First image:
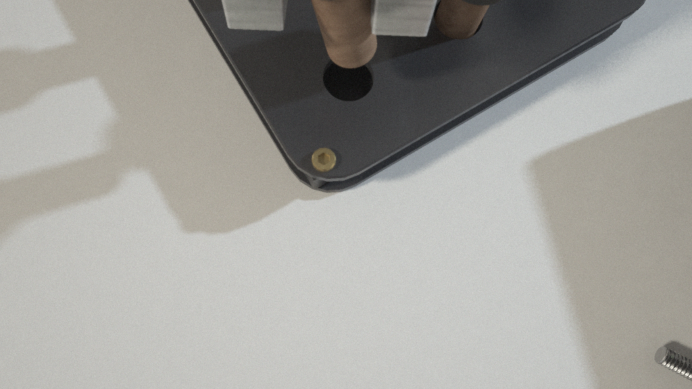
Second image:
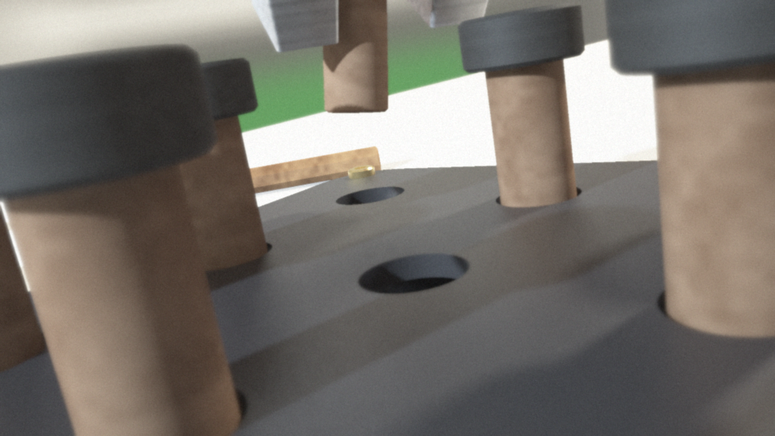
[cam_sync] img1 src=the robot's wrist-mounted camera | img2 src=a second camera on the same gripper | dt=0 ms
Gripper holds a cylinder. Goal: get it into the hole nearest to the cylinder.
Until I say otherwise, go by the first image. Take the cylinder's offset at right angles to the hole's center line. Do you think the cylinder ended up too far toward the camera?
No
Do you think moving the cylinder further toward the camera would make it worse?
No
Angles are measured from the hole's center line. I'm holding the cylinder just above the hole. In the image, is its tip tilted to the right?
Yes
